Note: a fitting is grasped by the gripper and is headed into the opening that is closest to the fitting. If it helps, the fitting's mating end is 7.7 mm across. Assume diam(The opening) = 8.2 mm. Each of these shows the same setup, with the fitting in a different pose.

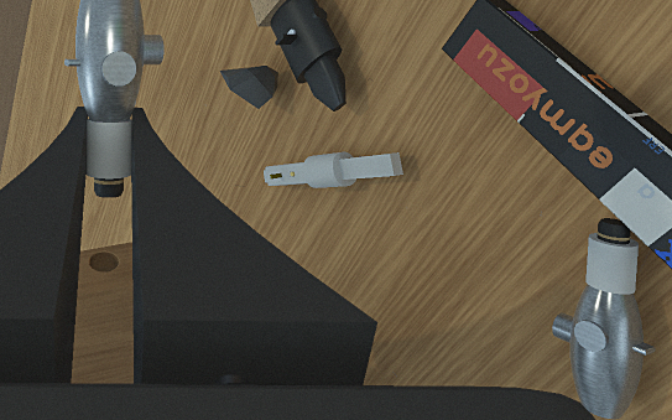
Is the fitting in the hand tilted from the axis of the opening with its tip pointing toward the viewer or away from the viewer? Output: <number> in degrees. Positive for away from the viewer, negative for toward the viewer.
-22
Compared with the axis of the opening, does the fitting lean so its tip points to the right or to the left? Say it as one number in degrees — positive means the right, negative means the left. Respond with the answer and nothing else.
0
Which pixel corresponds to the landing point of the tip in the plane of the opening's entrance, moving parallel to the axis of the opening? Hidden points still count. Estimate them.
(108, 270)

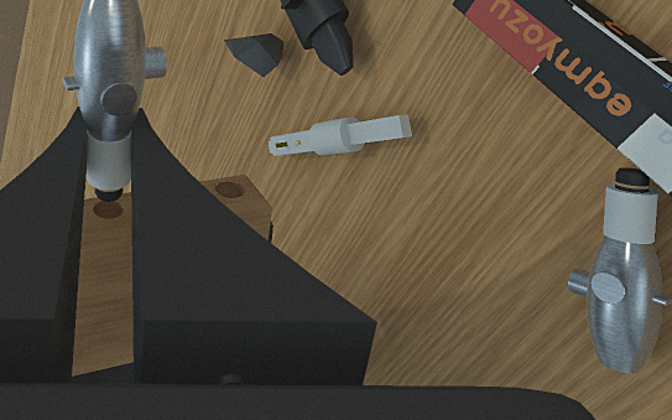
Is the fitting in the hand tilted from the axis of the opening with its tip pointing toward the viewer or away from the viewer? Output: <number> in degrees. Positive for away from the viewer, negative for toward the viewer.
0
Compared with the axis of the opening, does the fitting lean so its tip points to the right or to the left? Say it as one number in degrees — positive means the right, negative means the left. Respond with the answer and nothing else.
0
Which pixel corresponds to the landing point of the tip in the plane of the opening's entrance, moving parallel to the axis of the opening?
(108, 208)

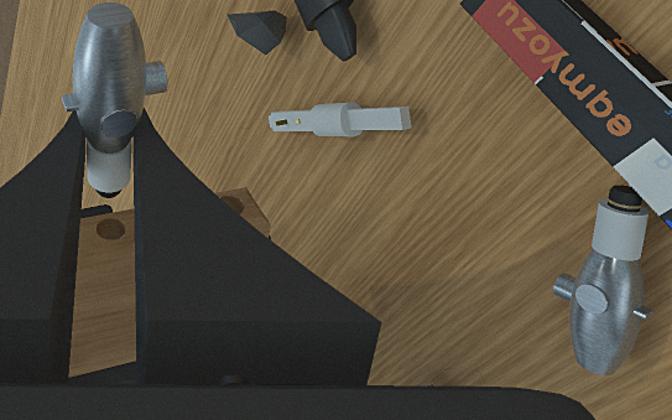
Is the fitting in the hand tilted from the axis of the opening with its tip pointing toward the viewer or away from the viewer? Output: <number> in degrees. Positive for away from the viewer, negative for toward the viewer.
+8
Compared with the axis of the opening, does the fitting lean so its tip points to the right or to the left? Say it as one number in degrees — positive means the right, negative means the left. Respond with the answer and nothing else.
0
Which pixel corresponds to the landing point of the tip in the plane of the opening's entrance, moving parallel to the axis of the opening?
(108, 217)

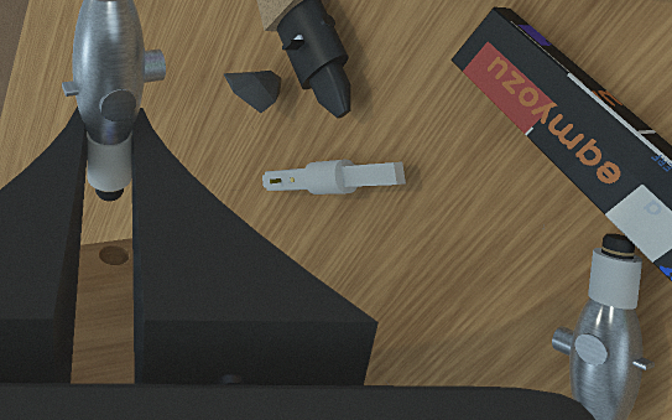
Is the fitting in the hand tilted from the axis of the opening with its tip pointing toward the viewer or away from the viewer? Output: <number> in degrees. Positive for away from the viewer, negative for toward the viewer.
+4
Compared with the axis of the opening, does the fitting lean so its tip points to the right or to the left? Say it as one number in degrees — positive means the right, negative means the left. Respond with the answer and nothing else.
+4
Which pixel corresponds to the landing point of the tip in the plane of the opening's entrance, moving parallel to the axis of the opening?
(105, 247)

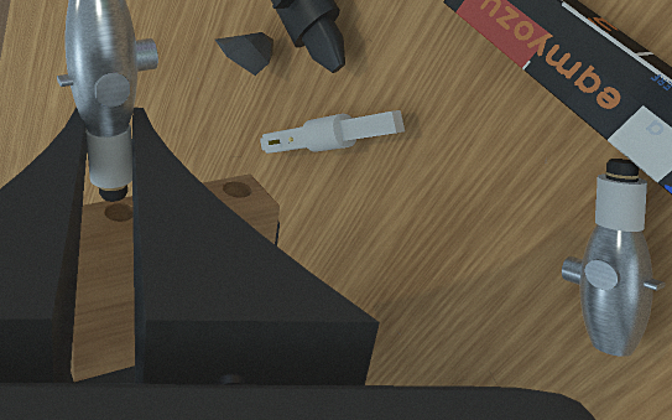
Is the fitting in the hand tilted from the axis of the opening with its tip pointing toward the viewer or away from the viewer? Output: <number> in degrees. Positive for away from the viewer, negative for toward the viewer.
-6
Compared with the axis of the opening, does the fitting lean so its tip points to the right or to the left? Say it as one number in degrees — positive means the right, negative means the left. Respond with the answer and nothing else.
+5
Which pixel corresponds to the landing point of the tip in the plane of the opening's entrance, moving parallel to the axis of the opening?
(113, 216)

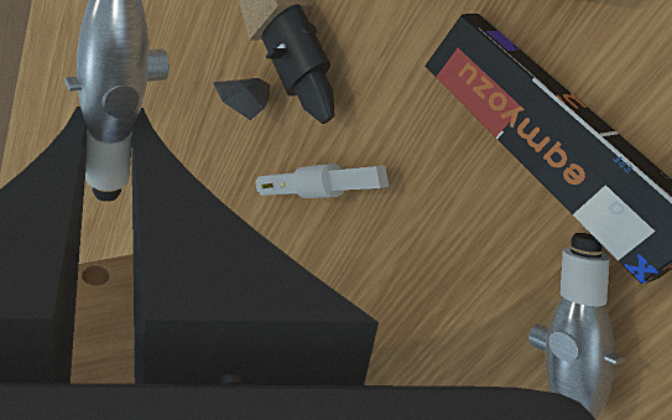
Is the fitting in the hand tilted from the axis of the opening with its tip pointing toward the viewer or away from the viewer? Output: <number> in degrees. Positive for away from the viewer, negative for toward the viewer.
+1
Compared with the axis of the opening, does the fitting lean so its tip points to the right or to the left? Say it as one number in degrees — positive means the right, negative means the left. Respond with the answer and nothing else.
-2
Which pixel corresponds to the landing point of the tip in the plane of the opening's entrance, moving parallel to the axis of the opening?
(105, 280)

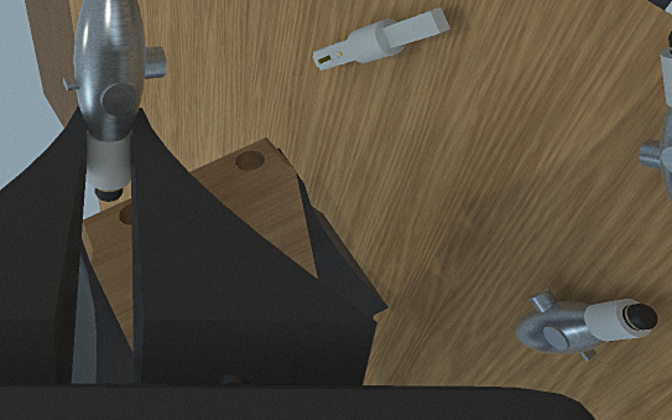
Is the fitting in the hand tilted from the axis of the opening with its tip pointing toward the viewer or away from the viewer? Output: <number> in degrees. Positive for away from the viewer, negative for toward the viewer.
-4
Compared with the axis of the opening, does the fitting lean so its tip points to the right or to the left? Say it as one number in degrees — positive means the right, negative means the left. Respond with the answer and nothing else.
-19
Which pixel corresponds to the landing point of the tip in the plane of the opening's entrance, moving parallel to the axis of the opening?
(118, 218)

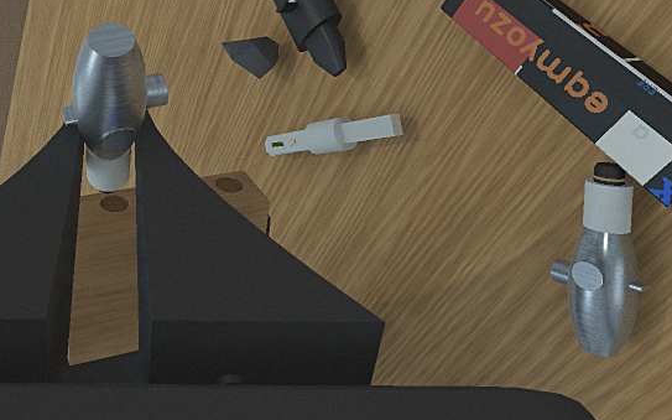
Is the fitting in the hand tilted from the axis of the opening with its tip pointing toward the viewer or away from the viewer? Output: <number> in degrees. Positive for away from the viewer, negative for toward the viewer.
+25
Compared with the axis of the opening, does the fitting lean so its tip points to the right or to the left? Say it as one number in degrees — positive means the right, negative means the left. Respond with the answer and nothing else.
-1
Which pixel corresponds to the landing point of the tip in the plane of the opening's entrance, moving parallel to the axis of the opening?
(107, 205)
